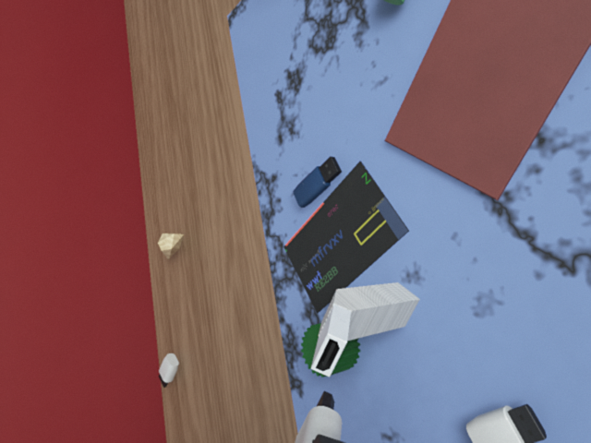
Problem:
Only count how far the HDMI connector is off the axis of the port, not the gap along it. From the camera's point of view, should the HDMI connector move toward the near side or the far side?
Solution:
Toward the far side.

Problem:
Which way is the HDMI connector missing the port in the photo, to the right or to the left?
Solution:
It's missing it to the right.

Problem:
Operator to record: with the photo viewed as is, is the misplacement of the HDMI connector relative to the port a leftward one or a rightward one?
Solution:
Rightward
